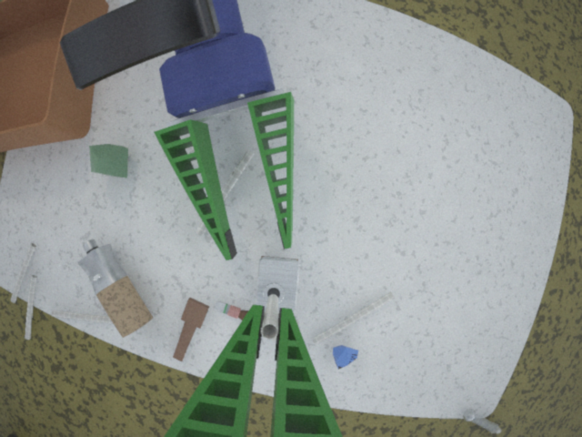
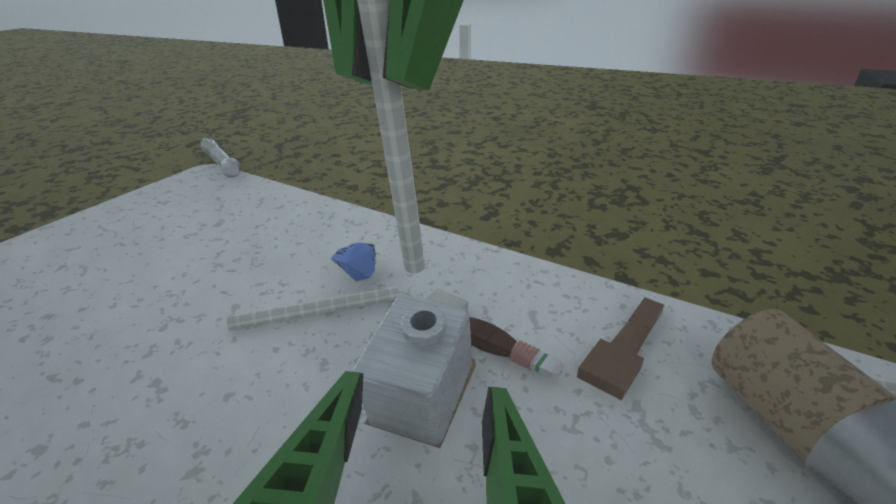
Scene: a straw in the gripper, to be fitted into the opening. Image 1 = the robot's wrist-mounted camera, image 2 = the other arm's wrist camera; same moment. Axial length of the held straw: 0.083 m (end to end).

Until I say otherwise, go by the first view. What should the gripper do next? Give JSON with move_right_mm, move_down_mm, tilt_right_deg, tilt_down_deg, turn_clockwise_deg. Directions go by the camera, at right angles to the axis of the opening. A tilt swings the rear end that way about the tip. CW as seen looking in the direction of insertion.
{"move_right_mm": 0.0, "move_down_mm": 0.1, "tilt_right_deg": 0, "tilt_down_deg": 0, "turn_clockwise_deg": 0}
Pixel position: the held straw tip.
(273, 299)
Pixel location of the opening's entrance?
(273, 293)
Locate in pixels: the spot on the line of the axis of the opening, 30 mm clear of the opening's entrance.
(273, 300)
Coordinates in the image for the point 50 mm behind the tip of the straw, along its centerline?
(271, 315)
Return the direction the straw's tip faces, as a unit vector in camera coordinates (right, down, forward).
[-0.04, 0.09, 1.00]
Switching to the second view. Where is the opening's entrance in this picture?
(423, 320)
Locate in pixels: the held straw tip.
(414, 266)
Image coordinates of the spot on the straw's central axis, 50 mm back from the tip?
(392, 125)
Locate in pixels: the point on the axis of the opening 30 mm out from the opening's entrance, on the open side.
(413, 259)
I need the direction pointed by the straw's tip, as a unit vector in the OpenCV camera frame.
[0.06, 0.76, 0.65]
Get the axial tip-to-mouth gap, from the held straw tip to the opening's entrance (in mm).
27.1 mm
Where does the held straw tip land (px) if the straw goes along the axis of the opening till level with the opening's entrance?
(423, 320)
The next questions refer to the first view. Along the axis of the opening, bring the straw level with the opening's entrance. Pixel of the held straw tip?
(273, 293)
